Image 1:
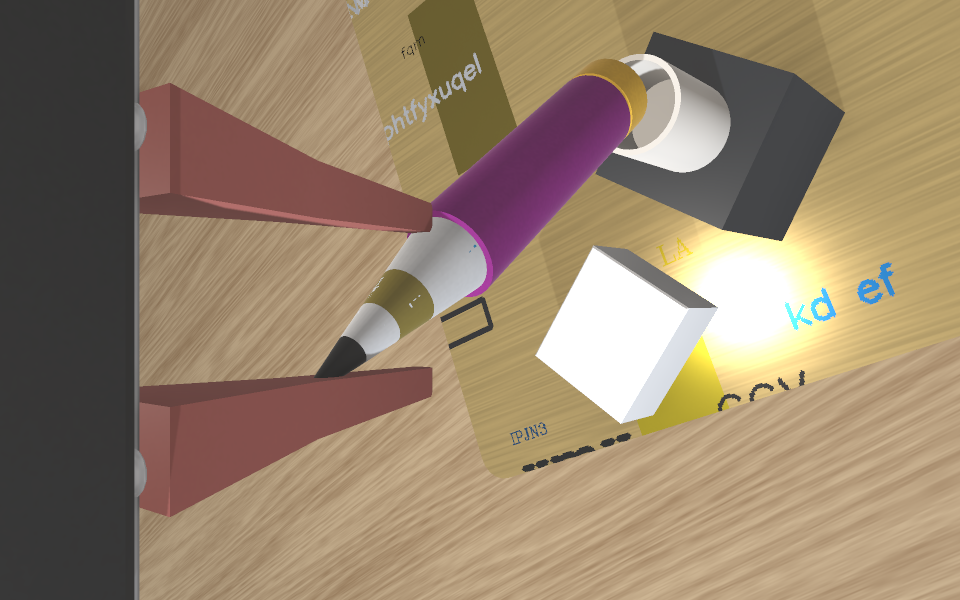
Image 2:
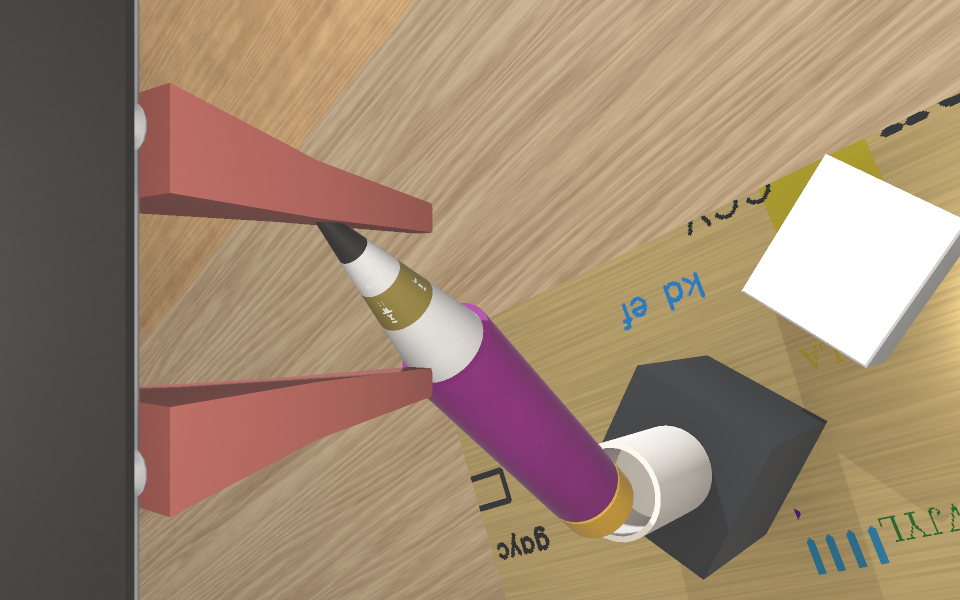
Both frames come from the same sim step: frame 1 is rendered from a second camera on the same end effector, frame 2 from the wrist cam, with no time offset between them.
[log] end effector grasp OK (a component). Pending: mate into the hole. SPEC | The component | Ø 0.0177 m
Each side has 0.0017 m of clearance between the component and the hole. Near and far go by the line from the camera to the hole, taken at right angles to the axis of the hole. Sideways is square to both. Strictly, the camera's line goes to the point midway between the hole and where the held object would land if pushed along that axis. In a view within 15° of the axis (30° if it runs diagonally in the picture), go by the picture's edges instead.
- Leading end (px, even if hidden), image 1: (612, 94)
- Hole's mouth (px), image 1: (633, 104)
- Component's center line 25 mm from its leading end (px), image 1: (563, 143)
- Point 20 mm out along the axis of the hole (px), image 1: (590, 86)
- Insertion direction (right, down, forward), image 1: [0.62, 0.00, 0.79]
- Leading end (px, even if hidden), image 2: (598, 502)
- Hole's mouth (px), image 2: (614, 491)
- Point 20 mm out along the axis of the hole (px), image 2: (571, 509)
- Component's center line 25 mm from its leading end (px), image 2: (552, 455)
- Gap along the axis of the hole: 9 mm
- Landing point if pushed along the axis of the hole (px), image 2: (617, 495)
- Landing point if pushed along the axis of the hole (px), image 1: (630, 102)

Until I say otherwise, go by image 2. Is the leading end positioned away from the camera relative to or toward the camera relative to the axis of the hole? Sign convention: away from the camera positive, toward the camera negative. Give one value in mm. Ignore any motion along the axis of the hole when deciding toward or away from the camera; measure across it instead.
0

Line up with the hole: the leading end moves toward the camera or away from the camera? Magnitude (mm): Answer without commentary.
0 mm

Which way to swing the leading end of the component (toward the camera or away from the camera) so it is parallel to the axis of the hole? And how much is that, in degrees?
19° toward

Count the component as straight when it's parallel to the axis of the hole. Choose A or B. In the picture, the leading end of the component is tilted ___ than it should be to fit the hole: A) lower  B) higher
A

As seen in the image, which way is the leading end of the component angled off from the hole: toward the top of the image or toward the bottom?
bottom
